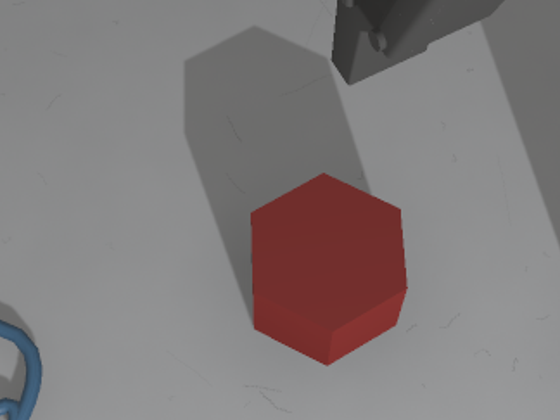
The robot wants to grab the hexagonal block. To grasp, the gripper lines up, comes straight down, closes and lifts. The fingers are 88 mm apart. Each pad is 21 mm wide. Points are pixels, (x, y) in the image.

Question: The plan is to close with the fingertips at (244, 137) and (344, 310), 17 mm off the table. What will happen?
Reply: A finger hits the hexagonal block on the way in.
